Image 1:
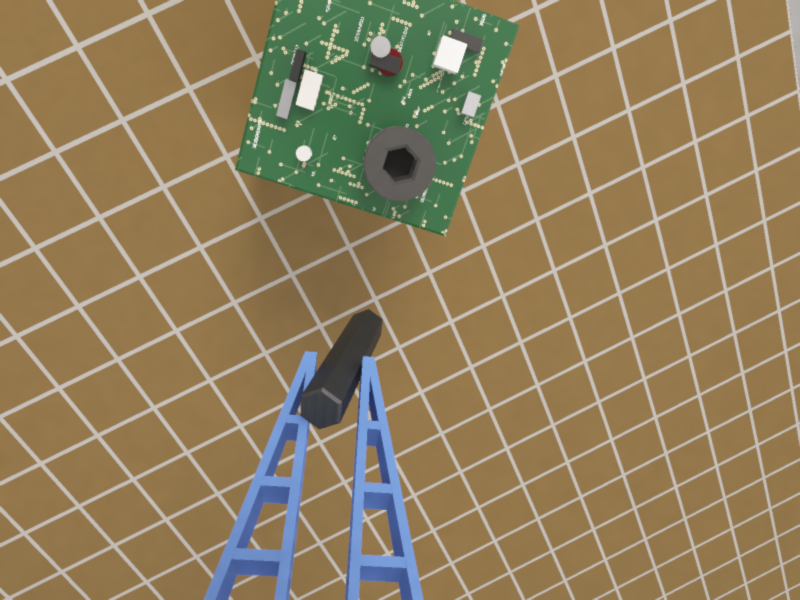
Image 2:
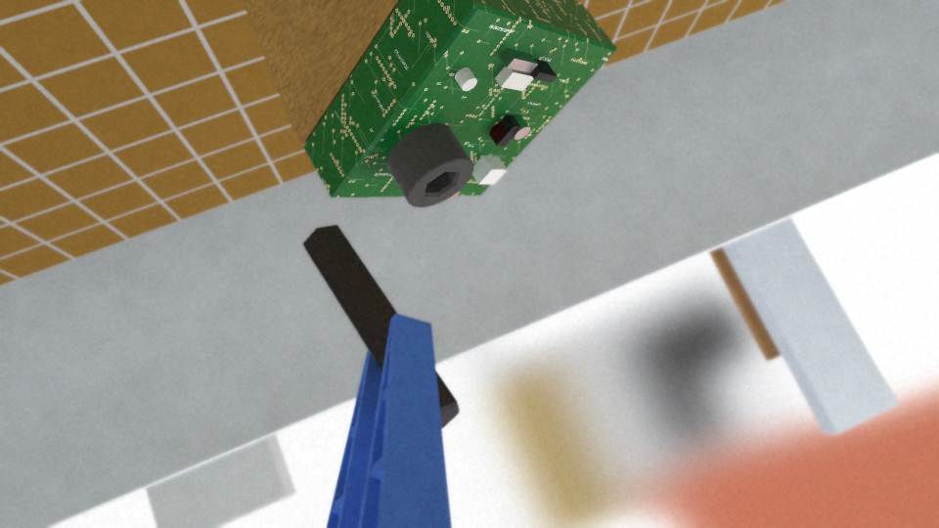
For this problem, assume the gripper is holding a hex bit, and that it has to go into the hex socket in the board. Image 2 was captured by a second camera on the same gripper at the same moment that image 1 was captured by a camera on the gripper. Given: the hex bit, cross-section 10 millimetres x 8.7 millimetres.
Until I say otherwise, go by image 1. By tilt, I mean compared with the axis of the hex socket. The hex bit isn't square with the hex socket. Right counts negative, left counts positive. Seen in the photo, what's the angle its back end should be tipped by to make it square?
-11.5°
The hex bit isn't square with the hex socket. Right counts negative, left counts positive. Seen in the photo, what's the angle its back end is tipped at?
11.5°
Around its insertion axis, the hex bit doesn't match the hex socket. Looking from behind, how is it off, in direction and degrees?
Counter-clockwise by 11.4°
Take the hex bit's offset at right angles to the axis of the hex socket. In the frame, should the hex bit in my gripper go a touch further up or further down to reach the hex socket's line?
up
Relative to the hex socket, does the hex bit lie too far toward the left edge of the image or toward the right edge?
It lies too far toward the left edge.
